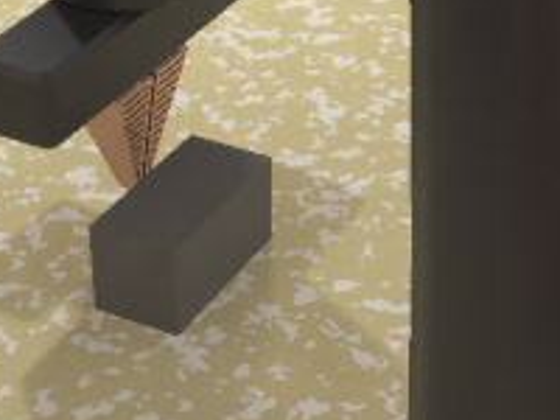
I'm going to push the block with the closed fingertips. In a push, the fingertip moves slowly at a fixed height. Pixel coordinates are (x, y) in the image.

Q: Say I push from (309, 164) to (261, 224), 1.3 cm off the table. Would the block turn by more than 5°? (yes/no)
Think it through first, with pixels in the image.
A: In the image, it goes mostly down.
The center of mass is at (184, 231). Projected to the push's height, it's at (185, 246).
The push's line passes right of the center of mass.
Pushing down, right of the center of mass, turns it clockwise.
Answer: yes
